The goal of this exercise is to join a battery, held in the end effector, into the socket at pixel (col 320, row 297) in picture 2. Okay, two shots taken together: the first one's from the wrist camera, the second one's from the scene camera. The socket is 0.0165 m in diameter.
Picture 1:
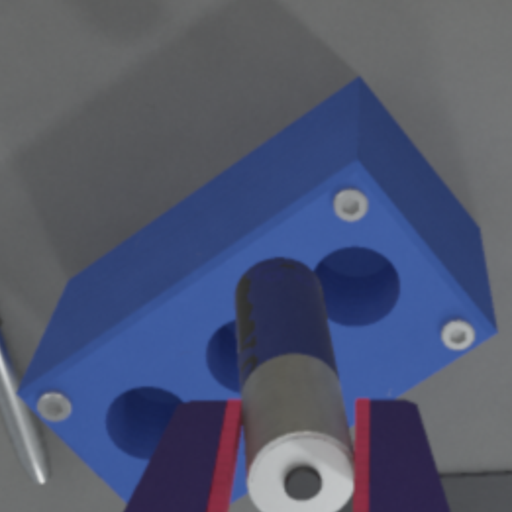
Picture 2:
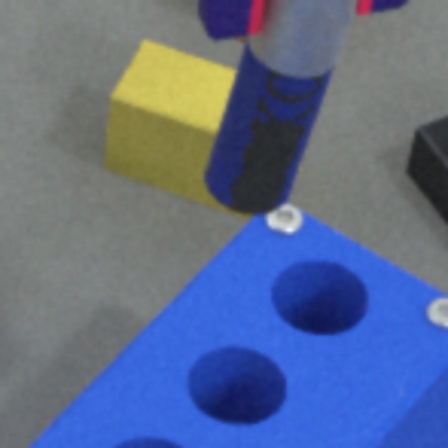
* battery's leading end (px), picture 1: [278, 295]
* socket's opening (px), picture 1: [355, 287]
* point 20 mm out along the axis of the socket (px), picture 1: [353, 343]
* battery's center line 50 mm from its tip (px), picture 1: [302, 480]
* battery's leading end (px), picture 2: [246, 184]
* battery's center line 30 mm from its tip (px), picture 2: [292, 46]
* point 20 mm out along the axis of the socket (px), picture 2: [336, 216]
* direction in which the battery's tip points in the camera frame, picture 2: [-0.15, 0.54, 0.83]
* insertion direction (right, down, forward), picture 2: [-0.02, 0.52, 0.85]
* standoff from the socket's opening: 21 mm
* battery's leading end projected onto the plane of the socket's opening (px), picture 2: [233, 268]
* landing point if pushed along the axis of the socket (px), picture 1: [286, 239]
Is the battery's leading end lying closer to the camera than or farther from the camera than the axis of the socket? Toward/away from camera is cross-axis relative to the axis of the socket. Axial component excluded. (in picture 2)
farther
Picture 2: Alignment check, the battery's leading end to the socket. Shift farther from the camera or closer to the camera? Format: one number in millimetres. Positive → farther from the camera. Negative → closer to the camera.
-3
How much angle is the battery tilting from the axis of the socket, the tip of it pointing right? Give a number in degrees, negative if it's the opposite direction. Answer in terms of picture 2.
-7
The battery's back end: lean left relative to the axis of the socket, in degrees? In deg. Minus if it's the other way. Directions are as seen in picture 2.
-7
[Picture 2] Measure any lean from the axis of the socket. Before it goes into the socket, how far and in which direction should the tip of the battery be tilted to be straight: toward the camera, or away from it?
3° away from the camera
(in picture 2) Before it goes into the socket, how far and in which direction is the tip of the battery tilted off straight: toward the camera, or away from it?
3° toward the camera
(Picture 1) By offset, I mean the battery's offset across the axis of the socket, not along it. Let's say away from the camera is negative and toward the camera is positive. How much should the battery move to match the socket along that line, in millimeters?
-8 mm
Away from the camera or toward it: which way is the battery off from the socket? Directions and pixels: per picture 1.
toward
